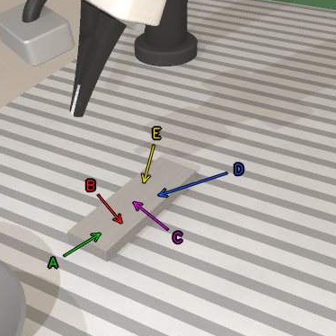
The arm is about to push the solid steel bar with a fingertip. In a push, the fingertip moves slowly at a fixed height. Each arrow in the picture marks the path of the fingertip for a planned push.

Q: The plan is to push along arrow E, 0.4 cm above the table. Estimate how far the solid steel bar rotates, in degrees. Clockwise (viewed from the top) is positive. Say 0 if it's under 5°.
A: 10
